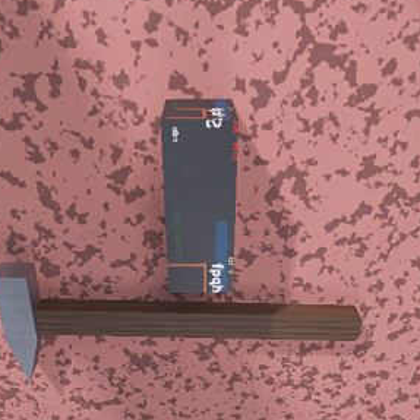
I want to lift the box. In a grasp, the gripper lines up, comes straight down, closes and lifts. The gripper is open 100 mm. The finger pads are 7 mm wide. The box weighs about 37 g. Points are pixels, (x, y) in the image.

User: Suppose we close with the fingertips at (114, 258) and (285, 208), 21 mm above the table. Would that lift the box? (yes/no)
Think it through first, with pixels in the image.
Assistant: Way in: clear.
The fingers overlap it by 29 mm from their tips.
Width at the pads: 37 mm
Once gripped, the pads press on it about 15° from head-on.
Weight: about 37 g
Center of mass: (199, 197), 22 mm horizontally from the middle of where it's gripped
The pads can hold that.
Answer: yes
